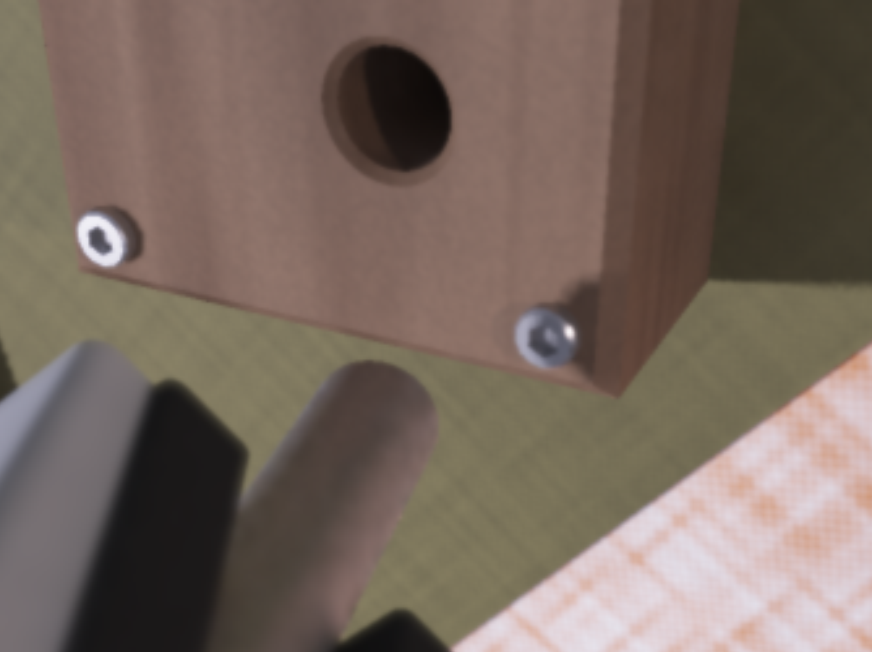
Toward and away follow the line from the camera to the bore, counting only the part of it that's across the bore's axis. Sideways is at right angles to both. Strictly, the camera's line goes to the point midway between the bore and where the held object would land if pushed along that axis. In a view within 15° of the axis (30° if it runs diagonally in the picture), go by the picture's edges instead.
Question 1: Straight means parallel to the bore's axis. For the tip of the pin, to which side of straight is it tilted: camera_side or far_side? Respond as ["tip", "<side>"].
["tip", "far_side"]
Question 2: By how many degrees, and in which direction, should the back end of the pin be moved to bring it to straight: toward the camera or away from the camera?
15°, away from the camera
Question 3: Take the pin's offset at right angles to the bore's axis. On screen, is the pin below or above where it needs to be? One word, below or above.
below
